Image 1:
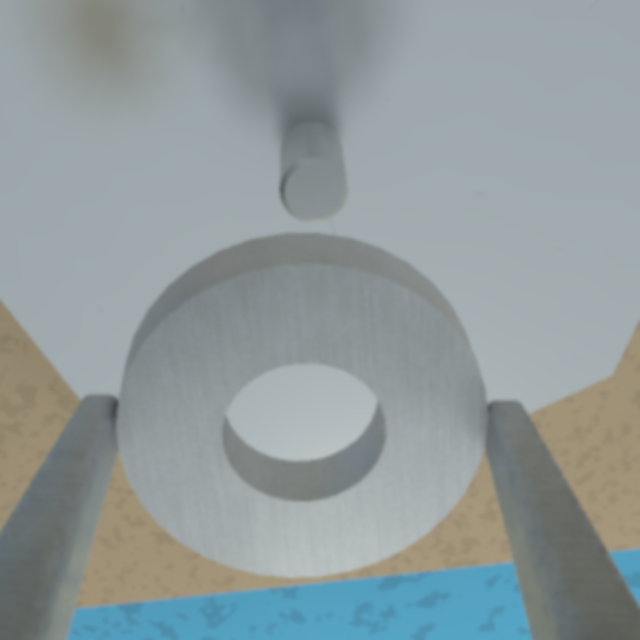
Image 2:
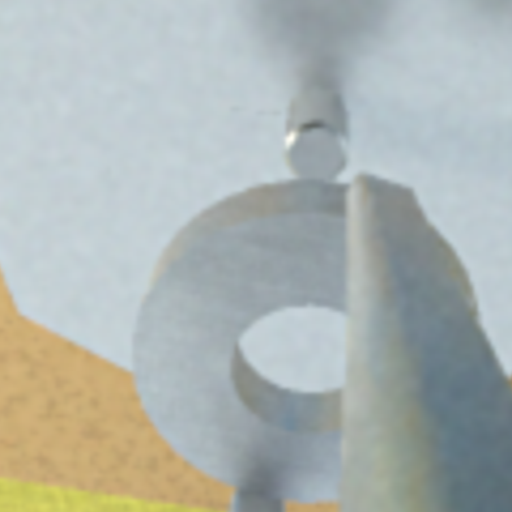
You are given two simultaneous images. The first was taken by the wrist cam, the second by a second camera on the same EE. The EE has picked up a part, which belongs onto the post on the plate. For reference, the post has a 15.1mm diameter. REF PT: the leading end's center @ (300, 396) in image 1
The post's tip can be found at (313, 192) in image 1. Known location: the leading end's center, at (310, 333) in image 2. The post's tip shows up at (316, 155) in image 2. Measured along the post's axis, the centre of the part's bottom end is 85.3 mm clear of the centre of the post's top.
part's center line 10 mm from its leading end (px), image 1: (304, 432)
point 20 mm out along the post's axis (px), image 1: (315, 227)
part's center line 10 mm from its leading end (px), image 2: (309, 369)
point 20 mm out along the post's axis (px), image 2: (315, 190)
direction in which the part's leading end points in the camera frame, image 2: [0.01, -0.59, 0.81]
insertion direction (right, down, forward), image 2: [-0.01, -0.56, 0.83]
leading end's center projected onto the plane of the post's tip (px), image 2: (316, 139)
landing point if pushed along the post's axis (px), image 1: (297, 197)

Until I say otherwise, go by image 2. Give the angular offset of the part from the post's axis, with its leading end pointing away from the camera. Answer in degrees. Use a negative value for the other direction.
-2

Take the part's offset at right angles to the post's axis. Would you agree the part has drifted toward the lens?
Yes

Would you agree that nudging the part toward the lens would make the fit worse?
Yes

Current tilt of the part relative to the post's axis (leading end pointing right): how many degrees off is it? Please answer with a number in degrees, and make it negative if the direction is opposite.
1
